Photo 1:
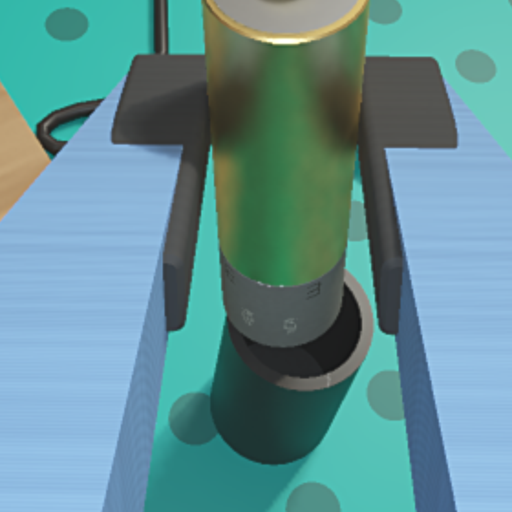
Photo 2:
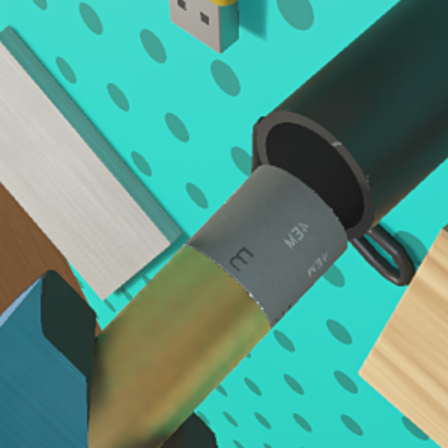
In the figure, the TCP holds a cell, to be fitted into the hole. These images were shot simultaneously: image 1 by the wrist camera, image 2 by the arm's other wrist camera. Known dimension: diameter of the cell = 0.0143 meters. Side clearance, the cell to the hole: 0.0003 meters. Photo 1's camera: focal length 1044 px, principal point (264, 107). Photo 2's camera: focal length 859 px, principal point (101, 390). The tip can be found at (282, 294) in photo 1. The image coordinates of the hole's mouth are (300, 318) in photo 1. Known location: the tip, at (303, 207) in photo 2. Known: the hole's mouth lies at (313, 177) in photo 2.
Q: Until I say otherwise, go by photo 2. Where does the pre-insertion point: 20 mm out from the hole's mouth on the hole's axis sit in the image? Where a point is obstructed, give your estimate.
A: (189, 287)

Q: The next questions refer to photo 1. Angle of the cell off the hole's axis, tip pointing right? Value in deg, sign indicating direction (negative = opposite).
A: 8

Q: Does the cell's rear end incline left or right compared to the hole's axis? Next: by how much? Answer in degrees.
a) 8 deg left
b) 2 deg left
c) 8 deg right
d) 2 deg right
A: a

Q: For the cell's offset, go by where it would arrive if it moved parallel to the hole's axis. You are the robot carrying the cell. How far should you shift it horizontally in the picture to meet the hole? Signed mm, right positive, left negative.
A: +3 mm

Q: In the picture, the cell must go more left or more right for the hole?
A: More right

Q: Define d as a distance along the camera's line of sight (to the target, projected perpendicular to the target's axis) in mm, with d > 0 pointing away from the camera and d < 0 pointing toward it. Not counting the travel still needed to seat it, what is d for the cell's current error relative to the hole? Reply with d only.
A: 1

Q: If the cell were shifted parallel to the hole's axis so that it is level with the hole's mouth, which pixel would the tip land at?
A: (279, 301)

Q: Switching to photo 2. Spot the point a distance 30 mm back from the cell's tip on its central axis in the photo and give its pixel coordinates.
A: (128, 391)

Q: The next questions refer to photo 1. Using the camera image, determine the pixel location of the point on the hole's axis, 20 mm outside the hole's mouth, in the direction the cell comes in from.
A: (327, 241)

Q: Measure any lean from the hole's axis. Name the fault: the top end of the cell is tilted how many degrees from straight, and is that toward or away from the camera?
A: 5 degrees away from the camera

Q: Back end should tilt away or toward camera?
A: toward

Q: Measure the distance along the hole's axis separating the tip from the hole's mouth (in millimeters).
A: 2 mm

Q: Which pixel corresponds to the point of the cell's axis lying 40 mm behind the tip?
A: (284, 62)

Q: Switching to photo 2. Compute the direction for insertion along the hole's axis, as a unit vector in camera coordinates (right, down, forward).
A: [0.73, -0.66, 0.18]

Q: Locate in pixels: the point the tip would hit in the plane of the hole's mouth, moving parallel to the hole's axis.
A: (315, 196)

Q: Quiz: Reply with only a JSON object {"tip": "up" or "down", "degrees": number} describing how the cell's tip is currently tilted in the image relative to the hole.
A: {"tip": "up", "degrees": 4}

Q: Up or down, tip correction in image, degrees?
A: Down 4°

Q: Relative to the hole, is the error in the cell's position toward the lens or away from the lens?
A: Away from the lens

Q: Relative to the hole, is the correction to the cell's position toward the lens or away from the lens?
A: Toward the lens
